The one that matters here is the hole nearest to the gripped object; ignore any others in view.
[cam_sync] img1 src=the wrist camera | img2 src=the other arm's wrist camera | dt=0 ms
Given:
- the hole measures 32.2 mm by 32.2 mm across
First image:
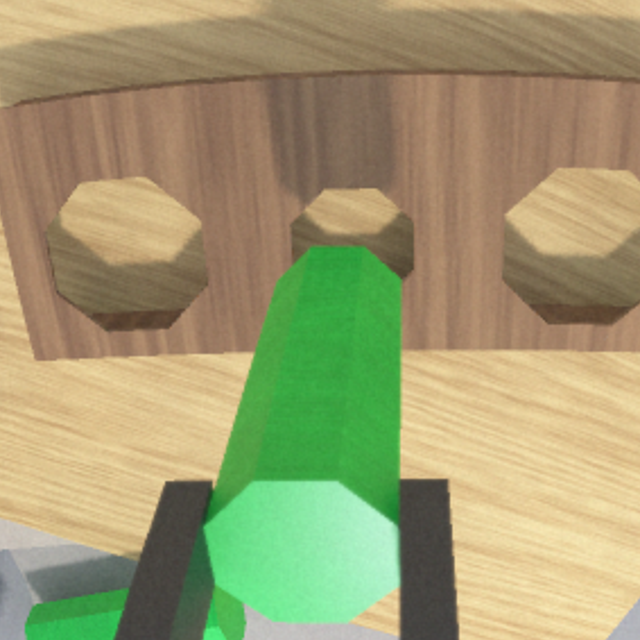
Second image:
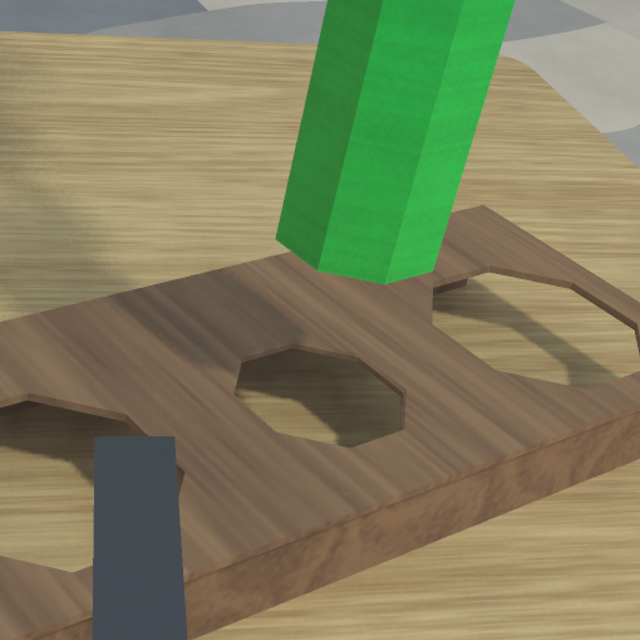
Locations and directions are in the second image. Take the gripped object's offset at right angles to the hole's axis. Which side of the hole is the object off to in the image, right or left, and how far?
Left, 0.8 mm
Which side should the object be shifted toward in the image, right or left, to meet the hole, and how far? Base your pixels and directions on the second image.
Right, 0.8 mm
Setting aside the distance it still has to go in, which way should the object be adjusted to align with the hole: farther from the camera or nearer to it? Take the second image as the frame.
Farther
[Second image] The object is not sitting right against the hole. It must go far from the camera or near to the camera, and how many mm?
Far from the camera, by 0.9 mm.
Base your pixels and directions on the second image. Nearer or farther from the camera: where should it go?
farther
